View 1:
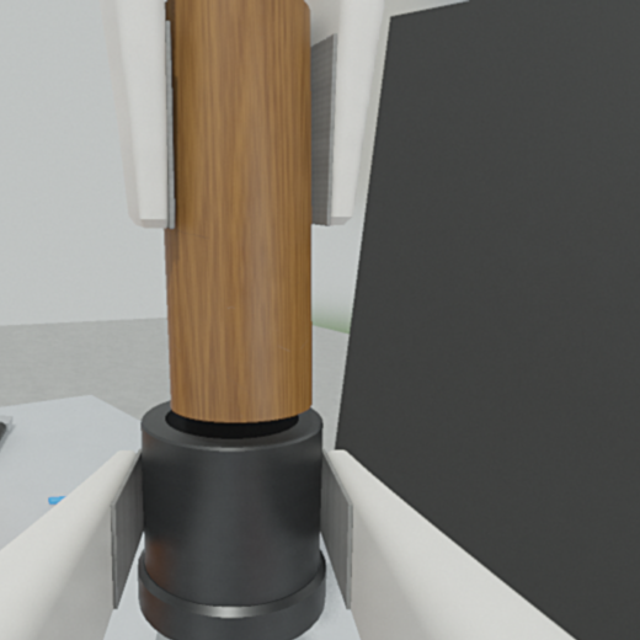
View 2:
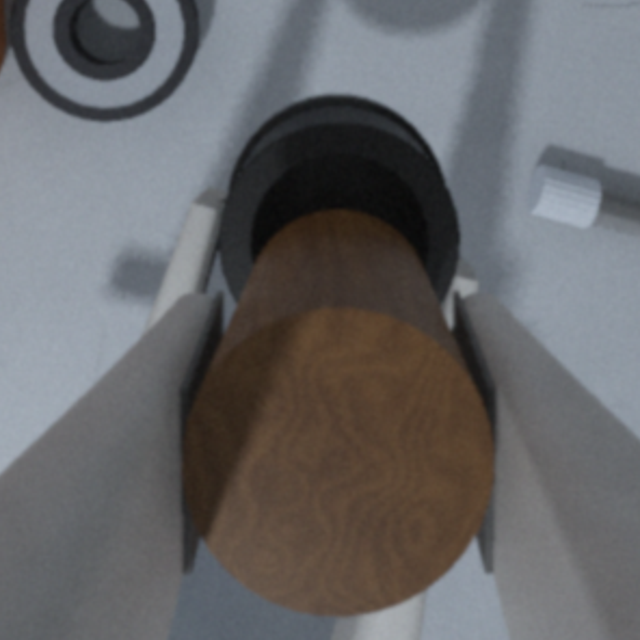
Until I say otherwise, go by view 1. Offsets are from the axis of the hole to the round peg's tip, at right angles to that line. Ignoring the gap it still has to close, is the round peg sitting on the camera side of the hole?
Yes

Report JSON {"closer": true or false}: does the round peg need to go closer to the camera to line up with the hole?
{"closer": false}

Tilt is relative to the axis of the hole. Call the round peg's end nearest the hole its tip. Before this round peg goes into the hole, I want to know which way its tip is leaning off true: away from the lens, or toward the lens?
Toward the lens

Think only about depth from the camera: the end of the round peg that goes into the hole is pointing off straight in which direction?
Toward the camera

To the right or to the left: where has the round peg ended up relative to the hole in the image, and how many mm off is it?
To the right, 1.8 mm

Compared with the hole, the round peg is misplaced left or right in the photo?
Right
